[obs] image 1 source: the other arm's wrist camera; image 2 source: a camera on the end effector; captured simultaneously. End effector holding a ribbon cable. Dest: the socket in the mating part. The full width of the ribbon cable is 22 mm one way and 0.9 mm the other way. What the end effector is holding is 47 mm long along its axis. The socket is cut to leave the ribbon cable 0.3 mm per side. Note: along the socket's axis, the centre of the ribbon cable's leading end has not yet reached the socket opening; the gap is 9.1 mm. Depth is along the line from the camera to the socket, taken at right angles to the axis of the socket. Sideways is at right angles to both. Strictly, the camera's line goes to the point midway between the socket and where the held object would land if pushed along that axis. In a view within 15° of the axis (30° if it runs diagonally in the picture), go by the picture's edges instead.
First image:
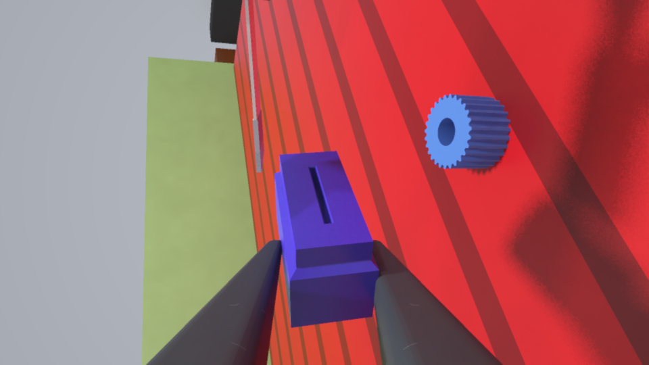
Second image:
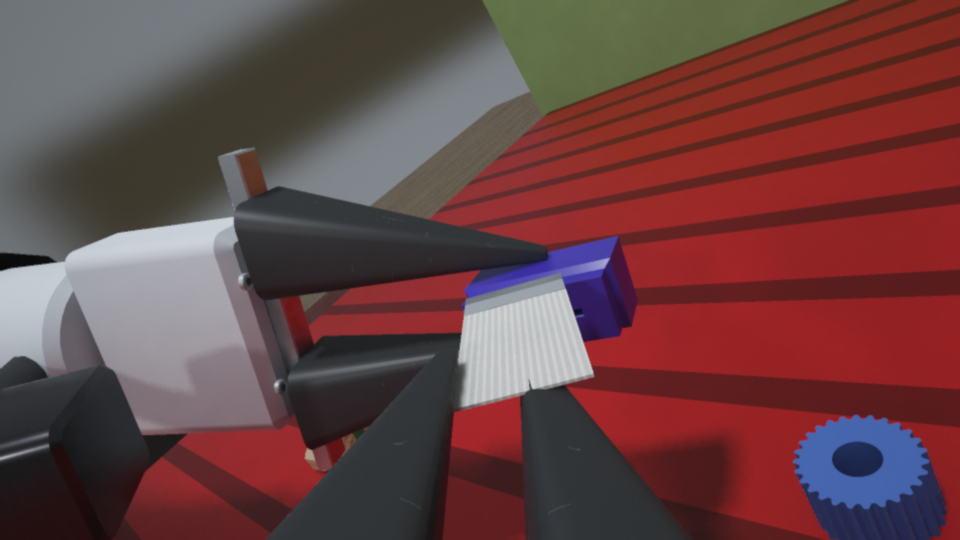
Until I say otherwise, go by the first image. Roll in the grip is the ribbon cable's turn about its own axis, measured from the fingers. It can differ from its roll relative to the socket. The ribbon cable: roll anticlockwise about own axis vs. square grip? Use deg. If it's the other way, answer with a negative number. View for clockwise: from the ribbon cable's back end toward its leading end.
18

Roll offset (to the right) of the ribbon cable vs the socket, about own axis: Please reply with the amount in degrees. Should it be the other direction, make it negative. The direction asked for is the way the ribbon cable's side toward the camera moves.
-3

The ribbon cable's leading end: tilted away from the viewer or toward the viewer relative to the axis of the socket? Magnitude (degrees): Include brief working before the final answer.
If it were straight, the ribbon cable would be seen about 59° from end-on
It's seen about 78° from end-on
Its back end leans 78 - 59 = 19° away from the viewer, so its leading end points toward the viewer
Answer: toward, 19°
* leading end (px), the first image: (260, 160)
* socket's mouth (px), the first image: (319, 191)
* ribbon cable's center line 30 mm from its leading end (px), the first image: (250, 12)
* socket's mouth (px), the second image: (537, 320)
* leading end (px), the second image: (513, 287)
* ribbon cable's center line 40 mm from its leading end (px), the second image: (520, 371)
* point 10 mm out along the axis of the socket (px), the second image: (527, 340)
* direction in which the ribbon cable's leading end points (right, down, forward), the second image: [0.02, -0.31, 0.95]
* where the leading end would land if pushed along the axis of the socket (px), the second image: (524, 271)
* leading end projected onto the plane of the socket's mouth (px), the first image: (263, 193)
